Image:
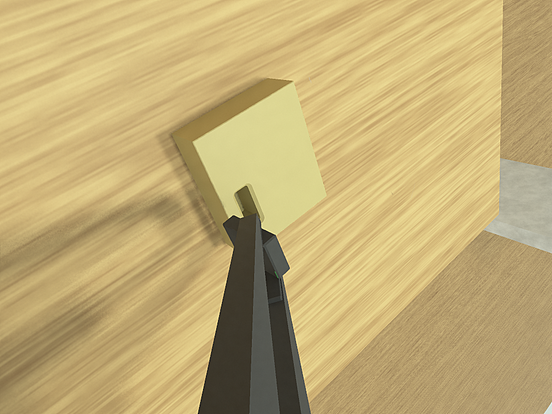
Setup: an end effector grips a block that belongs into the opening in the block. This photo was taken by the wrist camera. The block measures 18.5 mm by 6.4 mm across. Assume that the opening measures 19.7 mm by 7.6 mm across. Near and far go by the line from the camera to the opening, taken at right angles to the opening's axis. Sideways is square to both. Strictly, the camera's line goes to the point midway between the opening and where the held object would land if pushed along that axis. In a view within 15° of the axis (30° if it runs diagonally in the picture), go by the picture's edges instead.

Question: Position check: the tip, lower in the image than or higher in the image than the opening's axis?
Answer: lower

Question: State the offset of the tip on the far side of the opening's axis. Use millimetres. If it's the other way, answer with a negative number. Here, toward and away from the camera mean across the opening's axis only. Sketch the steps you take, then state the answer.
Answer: Tip at (235, 235), opening at (249, 207)
Gap along the axis ≈ 9.5 mm
Pushed straight in, it lands at (224, 227)
Its miss has a component of 11.5 px closer to the camera
Scale that way ≈ 1.77 px/mm
Offset = 11.5 / 1.77 = 6.5 mm
Answer: -6.5

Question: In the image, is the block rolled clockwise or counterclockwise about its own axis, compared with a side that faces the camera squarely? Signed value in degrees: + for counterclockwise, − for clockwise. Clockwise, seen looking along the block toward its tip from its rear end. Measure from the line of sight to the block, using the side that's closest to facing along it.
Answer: -28
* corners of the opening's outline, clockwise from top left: (235, 194), (248, 185), (262, 219), (250, 228)
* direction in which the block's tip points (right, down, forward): [-0.65, -0.26, 0.72]
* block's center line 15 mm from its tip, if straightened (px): (255, 248)
